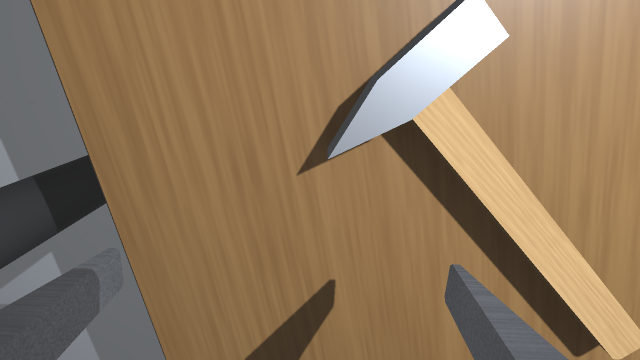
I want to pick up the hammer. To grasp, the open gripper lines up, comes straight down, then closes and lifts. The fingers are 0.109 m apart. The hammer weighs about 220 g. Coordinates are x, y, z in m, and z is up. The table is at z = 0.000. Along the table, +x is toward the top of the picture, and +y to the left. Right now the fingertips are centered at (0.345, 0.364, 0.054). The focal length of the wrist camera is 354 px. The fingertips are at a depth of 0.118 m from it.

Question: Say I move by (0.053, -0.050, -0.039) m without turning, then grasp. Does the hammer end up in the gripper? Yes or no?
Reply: Yes
